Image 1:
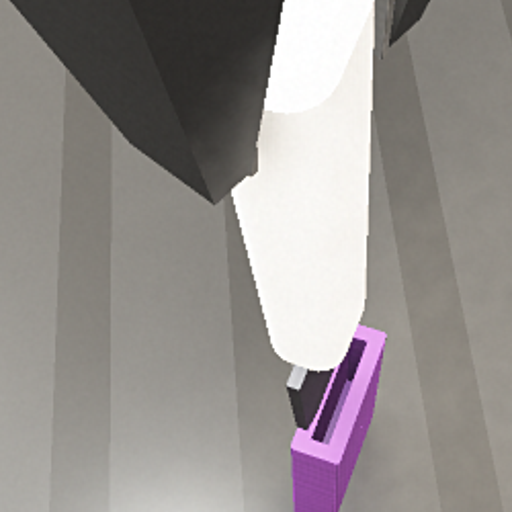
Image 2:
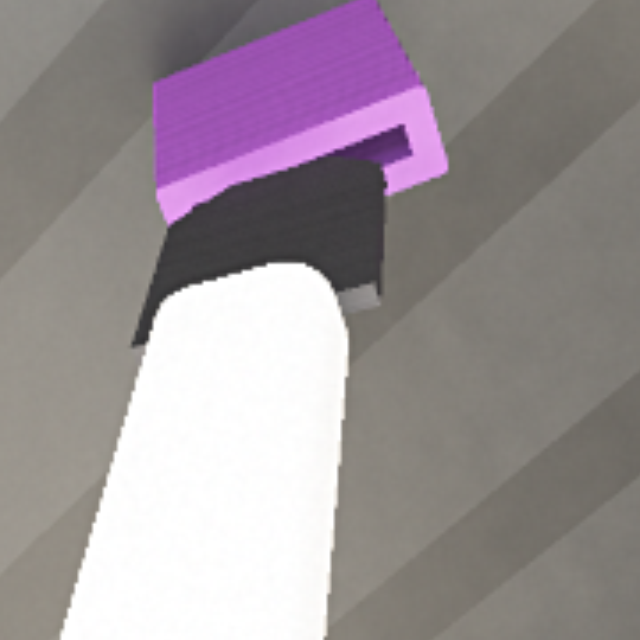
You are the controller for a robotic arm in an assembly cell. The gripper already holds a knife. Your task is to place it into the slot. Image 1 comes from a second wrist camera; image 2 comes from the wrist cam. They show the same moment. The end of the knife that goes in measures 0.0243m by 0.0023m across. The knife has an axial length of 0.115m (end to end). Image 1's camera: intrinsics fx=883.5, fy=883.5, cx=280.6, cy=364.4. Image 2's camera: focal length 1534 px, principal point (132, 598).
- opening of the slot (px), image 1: (340, 389)
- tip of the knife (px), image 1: (325, 385)
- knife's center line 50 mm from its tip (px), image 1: (315, 294)
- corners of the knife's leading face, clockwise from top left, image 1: (332, 359), (337, 361), (318, 411), (312, 409)
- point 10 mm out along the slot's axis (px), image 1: (341, 368)
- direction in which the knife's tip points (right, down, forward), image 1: [0.08, 0.31, 0.95]
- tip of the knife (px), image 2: (281, 175)
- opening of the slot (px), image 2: (301, 181)
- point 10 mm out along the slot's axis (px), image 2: (309, 211)
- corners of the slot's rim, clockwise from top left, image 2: (191, 206), (403, 123), (413, 155), (203, 236)
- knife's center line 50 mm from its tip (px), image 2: (239, 396)
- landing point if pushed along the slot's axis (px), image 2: (278, 165)
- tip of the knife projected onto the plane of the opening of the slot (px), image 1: (325, 392)
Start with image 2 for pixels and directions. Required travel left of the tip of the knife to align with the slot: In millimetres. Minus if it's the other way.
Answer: -2.1
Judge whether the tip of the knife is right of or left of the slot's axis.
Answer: left
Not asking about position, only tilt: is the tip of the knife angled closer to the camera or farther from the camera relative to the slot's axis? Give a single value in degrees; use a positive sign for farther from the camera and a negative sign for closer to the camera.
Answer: -1
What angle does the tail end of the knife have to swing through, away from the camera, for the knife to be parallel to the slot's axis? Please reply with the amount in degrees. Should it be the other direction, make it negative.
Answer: -1
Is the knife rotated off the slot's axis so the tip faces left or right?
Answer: right
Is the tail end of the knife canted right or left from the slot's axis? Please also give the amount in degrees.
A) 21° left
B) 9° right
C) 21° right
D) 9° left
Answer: D
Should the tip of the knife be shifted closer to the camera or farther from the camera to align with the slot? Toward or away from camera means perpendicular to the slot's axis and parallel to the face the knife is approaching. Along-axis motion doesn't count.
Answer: farther
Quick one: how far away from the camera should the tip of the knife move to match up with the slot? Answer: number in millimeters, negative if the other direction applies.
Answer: 2.6
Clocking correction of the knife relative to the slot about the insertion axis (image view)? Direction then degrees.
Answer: CCW 2 deg
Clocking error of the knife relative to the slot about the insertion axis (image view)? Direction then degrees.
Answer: CW 2 deg
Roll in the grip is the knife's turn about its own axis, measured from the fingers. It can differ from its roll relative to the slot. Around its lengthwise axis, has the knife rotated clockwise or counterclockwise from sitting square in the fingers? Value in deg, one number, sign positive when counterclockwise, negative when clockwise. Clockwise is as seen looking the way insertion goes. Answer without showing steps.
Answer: 19
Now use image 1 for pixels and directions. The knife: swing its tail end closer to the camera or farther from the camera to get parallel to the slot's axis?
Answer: farther
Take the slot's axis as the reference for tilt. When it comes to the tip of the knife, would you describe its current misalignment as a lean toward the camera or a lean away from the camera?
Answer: Away
